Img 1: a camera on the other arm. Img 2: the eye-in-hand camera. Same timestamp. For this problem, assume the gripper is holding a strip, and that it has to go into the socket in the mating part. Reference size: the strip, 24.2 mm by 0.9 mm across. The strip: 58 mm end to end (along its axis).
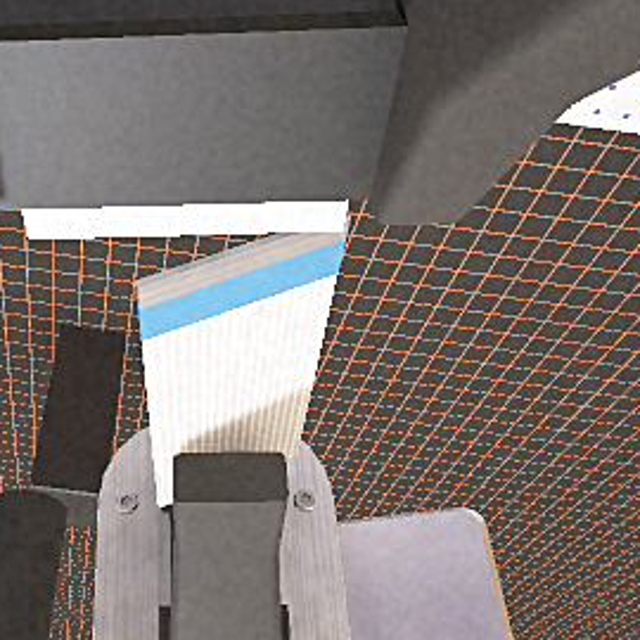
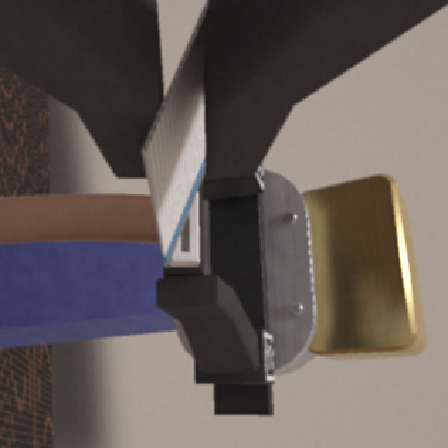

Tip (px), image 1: (245, 247)
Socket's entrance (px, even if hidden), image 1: (183, 212)
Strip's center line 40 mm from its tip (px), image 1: (232, 426)
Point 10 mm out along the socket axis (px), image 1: (185, 278)
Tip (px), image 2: (184, 218)
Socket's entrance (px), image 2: (184, 201)
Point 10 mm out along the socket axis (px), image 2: (186, 186)
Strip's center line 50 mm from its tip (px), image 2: (182, 101)
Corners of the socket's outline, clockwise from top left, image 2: (179, 153), (187, 153), (188, 251), (180, 251)
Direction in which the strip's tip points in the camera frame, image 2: [0.04, 0.25, 0.97]
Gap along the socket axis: 5.6 mm
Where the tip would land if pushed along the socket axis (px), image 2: (183, 226)
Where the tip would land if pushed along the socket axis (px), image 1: (247, 208)

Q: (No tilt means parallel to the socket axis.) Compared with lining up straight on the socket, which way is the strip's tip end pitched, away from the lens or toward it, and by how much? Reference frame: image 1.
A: Toward the lens, 3°

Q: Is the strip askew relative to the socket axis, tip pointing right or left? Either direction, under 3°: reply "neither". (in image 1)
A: neither

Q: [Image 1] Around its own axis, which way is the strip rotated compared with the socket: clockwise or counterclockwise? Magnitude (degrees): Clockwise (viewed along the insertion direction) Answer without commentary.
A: Clockwise, 21°

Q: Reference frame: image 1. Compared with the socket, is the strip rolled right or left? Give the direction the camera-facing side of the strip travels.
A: Right

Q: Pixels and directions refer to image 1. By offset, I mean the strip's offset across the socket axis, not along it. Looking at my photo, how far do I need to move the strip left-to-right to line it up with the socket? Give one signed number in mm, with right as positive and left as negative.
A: -6.3 mm

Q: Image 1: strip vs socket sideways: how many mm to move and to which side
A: 6.3 mm, left

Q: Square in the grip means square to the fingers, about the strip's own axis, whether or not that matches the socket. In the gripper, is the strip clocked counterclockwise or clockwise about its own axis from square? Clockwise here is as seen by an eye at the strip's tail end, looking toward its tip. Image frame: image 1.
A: Clockwise
